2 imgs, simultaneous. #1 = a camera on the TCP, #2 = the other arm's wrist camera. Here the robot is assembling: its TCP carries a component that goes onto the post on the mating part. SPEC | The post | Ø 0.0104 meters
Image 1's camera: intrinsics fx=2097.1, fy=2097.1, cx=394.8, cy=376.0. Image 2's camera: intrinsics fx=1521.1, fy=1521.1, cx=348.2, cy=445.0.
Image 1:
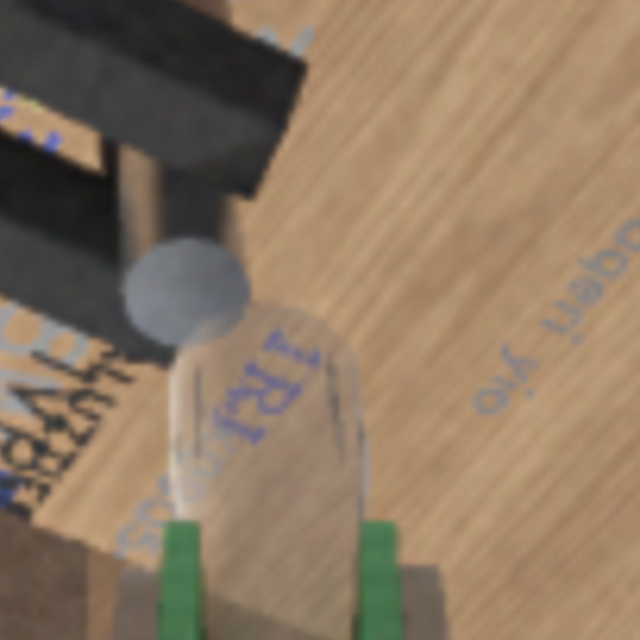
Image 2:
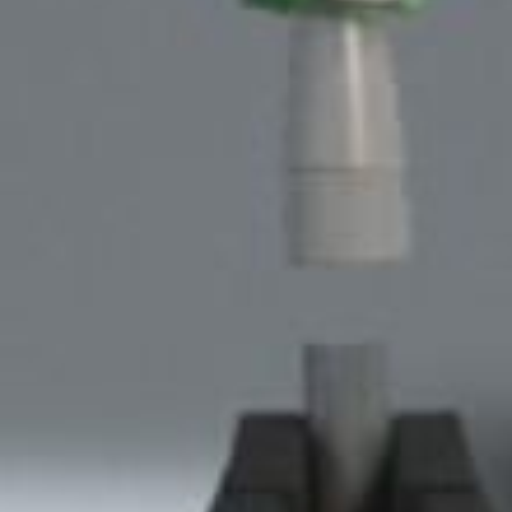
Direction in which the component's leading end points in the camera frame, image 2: [0.03, 0.99, 0.14]
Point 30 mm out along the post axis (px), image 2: (337, 82)
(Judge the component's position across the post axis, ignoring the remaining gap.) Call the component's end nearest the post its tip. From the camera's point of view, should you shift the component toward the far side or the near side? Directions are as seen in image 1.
The near side
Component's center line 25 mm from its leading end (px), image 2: (339, 52)
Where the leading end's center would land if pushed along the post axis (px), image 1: (256, 320)
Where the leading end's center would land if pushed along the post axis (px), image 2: (348, 338)
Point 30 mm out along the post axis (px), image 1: (207, 517)
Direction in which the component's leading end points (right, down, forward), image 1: [-0.09, -0.54, 0.84]
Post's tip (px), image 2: (345, 340)
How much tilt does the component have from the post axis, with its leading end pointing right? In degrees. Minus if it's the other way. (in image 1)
2.4
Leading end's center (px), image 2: (346, 262)
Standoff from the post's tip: 9.3 mm
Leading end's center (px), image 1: (265, 382)
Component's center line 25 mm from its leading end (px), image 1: (277, 579)
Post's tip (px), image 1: (187, 294)
